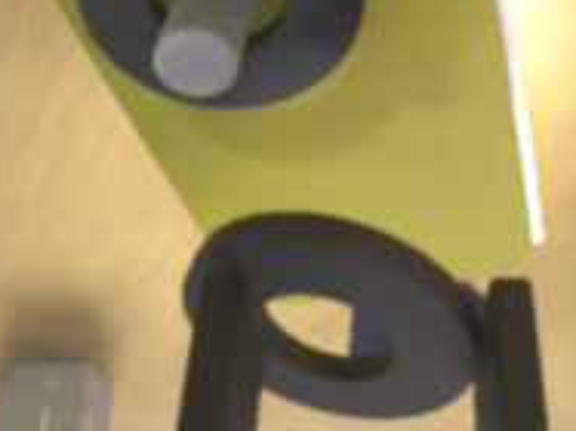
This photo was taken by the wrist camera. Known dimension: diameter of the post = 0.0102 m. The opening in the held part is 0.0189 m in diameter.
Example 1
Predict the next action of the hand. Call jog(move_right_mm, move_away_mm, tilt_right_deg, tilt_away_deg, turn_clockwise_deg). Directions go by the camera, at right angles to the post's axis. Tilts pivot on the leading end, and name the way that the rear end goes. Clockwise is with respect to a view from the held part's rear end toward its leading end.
jog(-21.7, -25.7, 12, -1, 0)

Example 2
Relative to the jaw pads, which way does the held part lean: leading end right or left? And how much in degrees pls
12° right

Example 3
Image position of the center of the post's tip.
(193, 70)

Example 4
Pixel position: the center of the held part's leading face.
(333, 315)

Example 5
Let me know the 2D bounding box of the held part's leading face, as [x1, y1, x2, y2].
[193, 209, 482, 394]

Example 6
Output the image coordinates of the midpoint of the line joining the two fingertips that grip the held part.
(366, 322)

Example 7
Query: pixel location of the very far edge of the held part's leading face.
(313, 383)

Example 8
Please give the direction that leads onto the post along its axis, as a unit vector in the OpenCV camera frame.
[0.03, -0.82, 0.57]

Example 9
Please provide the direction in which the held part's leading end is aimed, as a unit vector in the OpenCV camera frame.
[0.24, -0.79, 0.57]

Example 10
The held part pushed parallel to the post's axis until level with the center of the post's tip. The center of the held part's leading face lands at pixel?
(337, 233)
